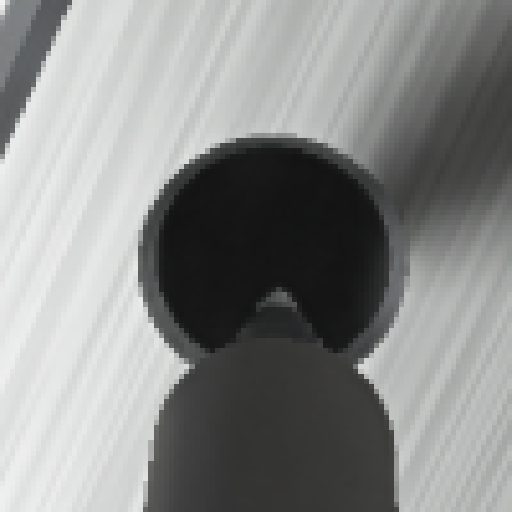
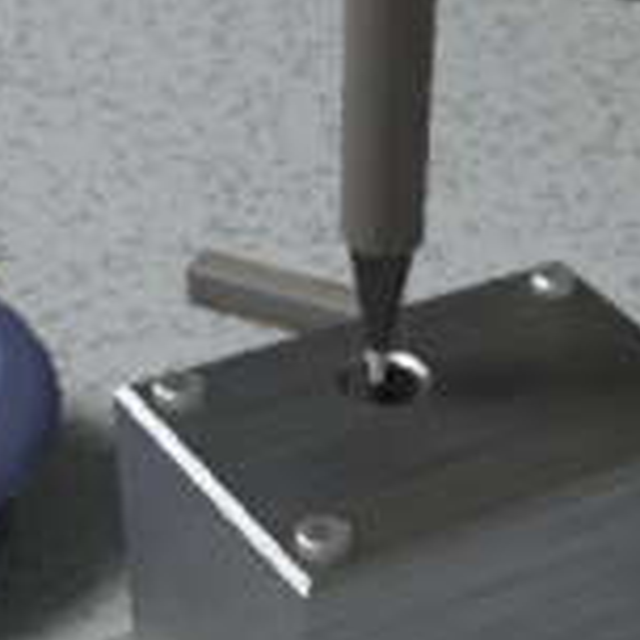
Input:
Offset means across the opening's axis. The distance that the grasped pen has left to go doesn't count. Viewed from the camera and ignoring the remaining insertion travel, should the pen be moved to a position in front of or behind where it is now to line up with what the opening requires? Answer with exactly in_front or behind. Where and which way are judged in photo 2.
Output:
behind
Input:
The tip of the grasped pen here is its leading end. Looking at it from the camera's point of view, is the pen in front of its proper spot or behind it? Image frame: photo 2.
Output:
front
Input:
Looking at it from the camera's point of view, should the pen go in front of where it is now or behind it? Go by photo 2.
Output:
behind
